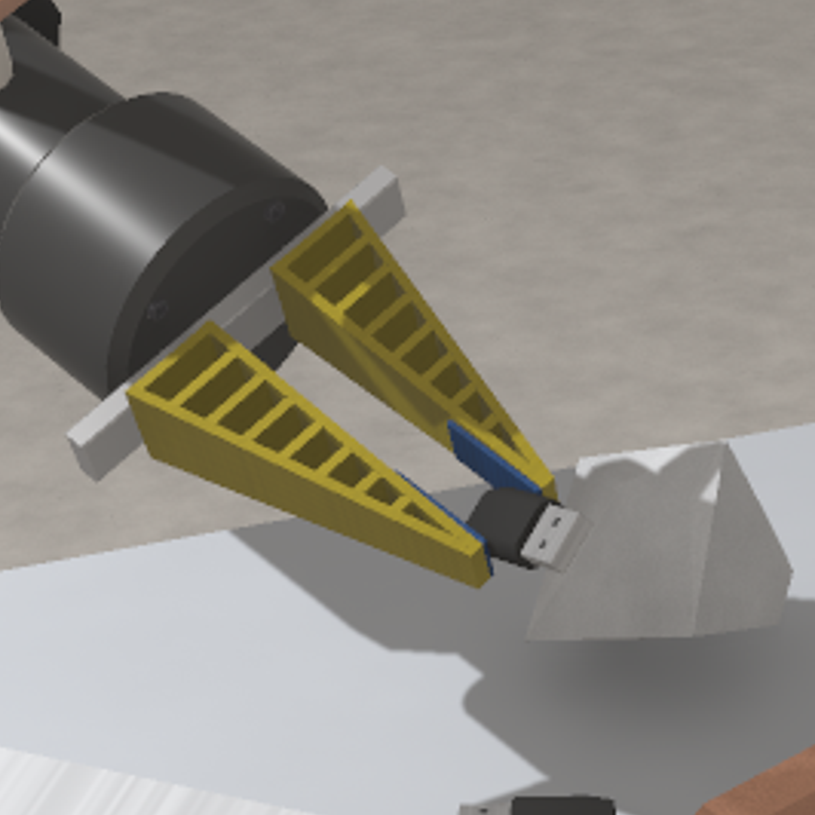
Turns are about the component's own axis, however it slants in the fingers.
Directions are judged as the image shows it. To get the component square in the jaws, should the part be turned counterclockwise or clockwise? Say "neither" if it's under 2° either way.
clockwise
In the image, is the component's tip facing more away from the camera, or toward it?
toward
